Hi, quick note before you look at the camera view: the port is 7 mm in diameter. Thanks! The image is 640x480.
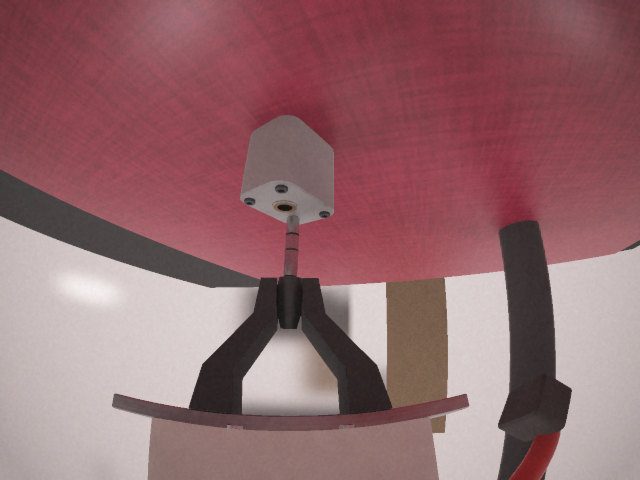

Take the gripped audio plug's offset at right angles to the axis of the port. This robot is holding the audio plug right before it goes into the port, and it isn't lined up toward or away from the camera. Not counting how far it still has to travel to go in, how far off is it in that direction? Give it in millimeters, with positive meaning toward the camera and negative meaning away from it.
-9.7 mm

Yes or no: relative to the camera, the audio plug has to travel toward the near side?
Yes

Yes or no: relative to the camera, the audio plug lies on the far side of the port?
Yes

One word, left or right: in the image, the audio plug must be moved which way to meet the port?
left

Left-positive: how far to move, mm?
4.2 mm

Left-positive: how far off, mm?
-4.2 mm
